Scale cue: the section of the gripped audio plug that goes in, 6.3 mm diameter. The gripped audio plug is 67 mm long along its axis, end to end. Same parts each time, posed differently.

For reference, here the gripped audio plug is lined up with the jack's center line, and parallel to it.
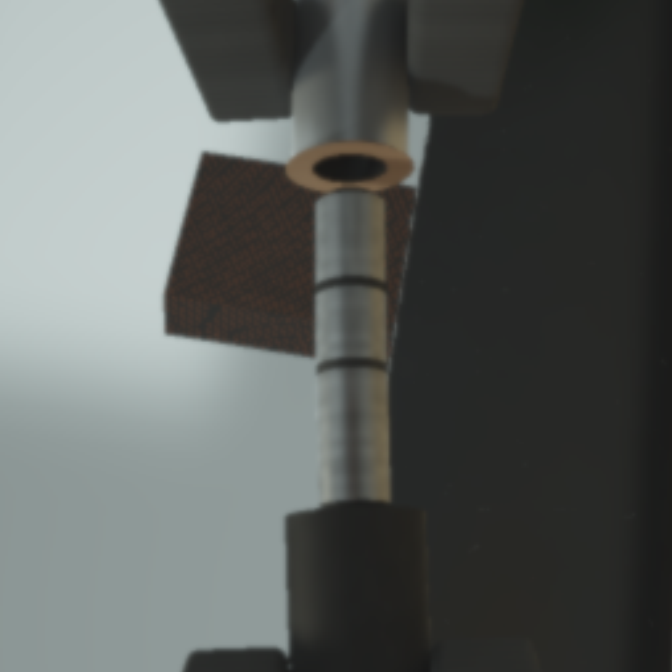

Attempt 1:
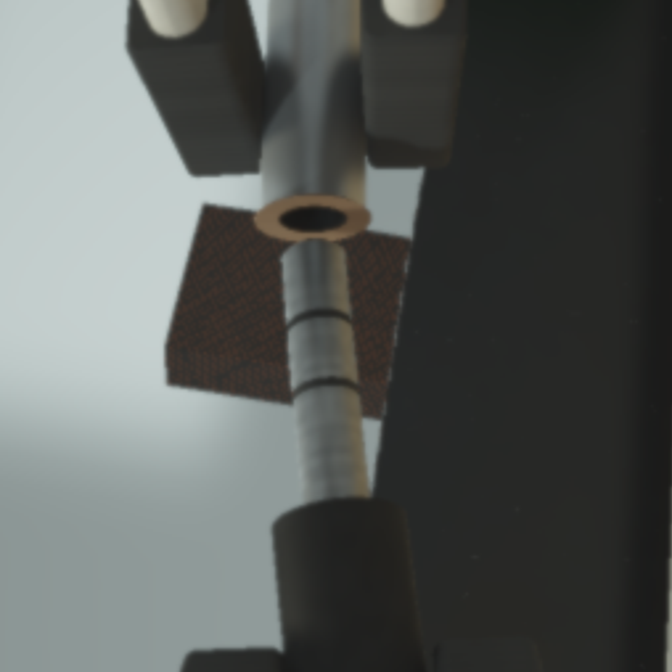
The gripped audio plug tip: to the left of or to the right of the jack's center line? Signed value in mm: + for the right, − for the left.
0.0
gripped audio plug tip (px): (312, 250)
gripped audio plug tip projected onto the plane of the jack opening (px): (313, 219)
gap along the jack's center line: 3.5 mm

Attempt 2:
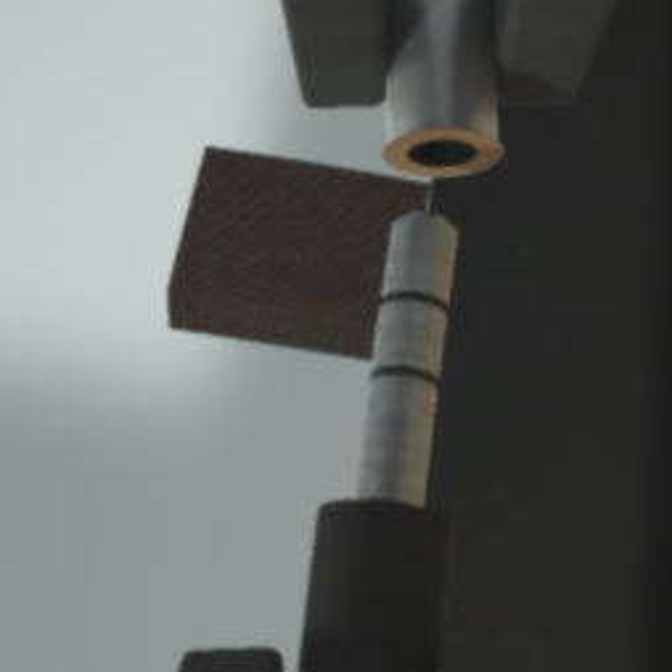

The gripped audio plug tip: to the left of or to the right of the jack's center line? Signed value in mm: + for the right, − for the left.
-1.8
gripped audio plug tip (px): (426, 222)
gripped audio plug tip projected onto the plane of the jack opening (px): (424, 153)
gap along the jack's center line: 7.5 mm

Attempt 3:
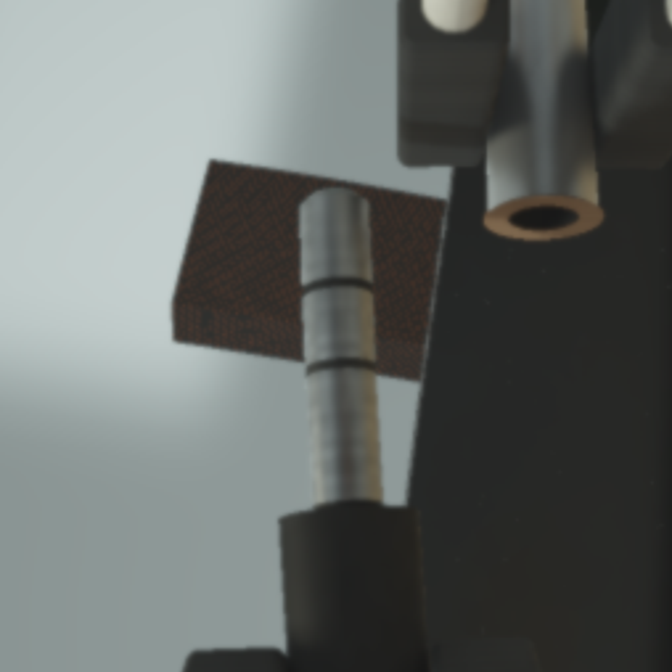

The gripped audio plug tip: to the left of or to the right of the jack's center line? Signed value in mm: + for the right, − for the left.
-20.1
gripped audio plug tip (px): (334, 197)
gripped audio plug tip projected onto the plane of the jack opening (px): (334, 190)
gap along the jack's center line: 0.7 mm

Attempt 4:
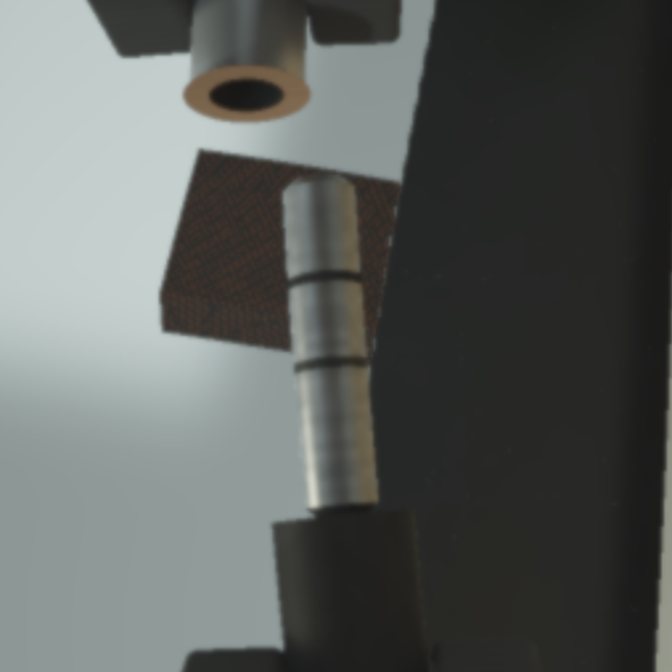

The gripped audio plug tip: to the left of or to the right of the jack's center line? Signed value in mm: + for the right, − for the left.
6.7
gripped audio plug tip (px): (318, 181)
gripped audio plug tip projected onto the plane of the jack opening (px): (319, 80)
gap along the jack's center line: 10.3 mm

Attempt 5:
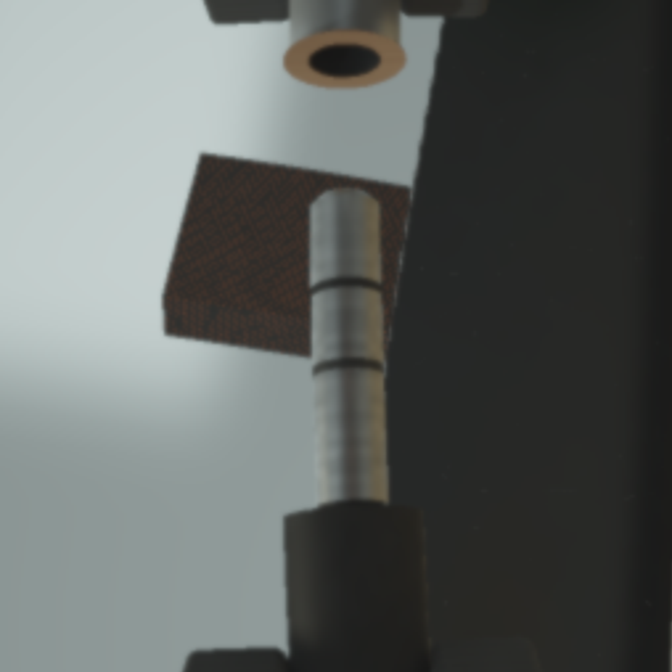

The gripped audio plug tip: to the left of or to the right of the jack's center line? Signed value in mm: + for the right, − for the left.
0.1
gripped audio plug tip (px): (344, 197)
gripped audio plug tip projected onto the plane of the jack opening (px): (345, 60)
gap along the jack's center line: 14.8 mm

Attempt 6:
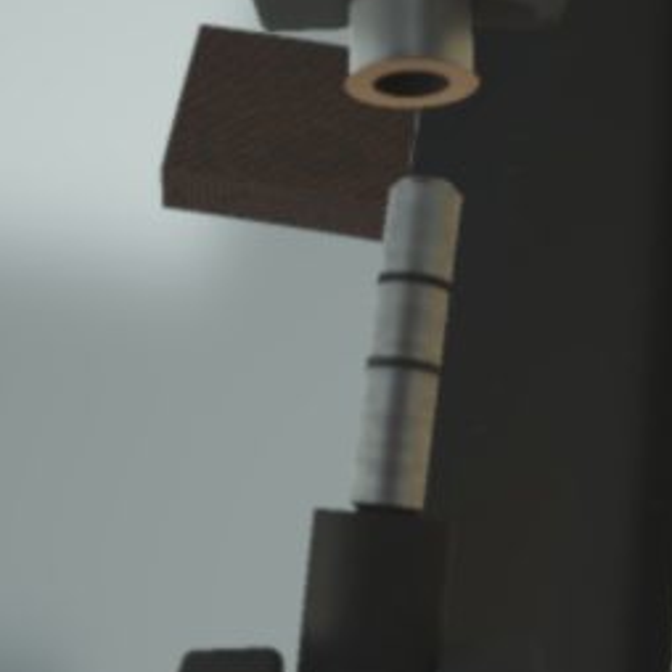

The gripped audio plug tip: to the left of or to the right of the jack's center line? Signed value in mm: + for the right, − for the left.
1.3
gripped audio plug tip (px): (427, 184)
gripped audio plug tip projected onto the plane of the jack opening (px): (426, 86)
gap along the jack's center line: 9.5 mm
